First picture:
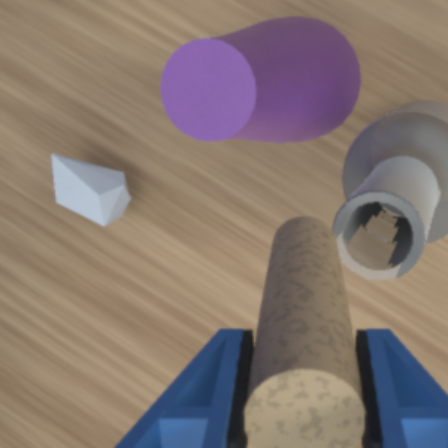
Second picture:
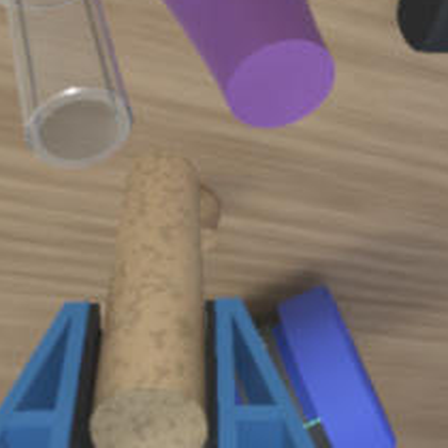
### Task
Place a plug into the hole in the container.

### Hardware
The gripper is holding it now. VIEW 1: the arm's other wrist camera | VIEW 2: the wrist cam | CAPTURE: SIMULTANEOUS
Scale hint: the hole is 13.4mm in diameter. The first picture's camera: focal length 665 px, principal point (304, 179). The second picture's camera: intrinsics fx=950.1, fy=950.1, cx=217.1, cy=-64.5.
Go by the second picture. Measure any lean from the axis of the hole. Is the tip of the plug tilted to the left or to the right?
The tip is tilted to the right.

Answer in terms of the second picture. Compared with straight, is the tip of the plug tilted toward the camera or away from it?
The tip is tilted 11° away from the camera.

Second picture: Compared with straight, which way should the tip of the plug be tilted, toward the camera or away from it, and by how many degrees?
Toward the camera, 11°

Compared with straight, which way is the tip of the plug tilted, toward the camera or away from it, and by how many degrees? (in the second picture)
Away from the camera, 11°

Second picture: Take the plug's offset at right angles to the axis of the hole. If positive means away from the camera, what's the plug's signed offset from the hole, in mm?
+2 mm

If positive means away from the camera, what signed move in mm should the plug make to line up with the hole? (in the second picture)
-2 mm

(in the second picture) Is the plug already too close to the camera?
No

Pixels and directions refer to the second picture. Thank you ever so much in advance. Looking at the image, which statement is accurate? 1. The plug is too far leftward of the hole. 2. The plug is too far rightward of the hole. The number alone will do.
2

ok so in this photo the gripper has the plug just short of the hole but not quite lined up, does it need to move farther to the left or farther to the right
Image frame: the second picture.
farther to the left

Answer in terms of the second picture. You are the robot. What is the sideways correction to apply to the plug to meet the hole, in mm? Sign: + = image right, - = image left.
-11 mm
